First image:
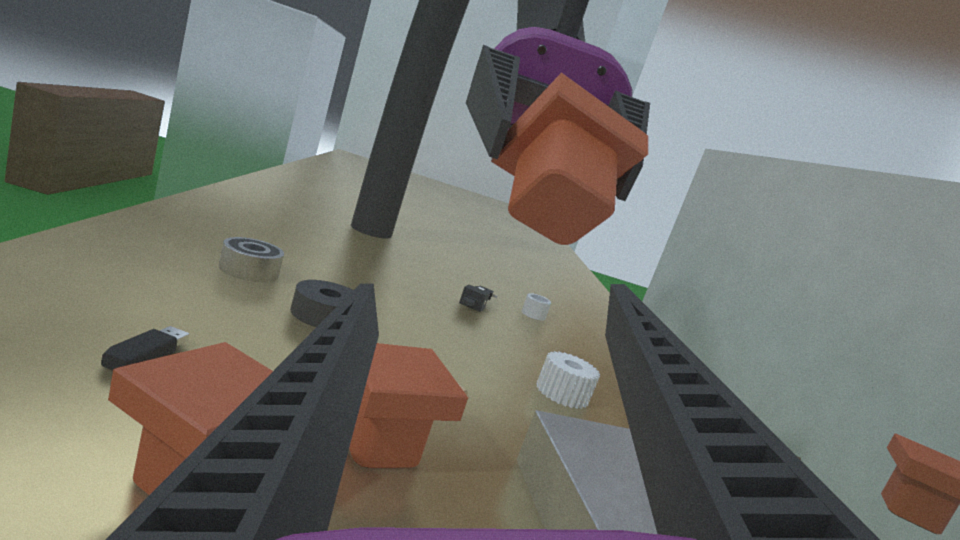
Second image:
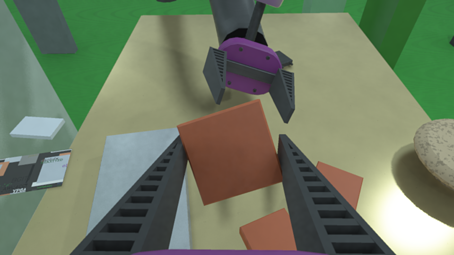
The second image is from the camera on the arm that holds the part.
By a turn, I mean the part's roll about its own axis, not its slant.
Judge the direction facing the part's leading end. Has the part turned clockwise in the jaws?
yes
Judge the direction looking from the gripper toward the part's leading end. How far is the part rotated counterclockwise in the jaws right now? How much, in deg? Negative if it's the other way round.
18
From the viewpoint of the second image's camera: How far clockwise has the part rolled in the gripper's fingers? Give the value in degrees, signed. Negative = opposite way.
-18
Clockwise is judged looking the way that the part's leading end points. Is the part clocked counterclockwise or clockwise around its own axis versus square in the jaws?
counterclockwise
